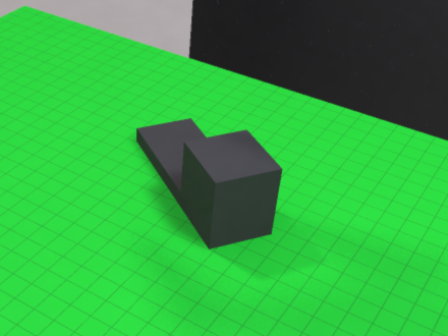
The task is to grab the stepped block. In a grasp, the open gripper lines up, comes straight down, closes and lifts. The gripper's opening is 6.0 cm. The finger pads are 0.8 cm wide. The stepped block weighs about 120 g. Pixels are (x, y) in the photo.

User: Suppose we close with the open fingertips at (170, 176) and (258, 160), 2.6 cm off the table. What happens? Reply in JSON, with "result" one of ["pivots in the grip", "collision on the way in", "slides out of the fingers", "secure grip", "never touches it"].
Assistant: {"result": "secure grip"}
